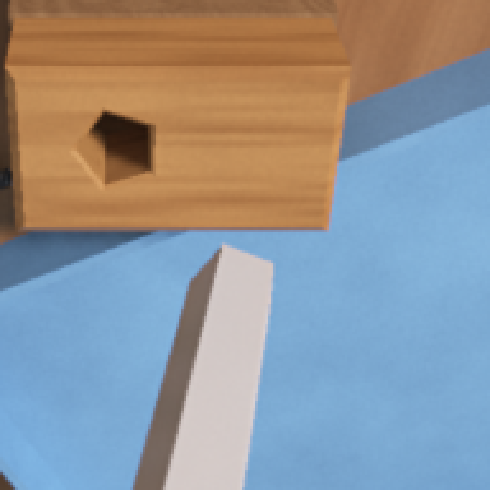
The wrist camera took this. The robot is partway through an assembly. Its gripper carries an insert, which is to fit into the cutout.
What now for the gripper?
Swing the insert's tail end 10° to the right and 5° further from the camera, pivoting on its leading end. Move the insert 1.45 cm to the left and 0.26 cm further from the camera. Then guide it straight in.
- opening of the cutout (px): [116, 151]
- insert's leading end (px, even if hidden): [235, 282]
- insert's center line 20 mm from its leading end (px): [216, 371]
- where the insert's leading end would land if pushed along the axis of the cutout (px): [212, 127]
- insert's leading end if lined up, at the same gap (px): [115, 309]
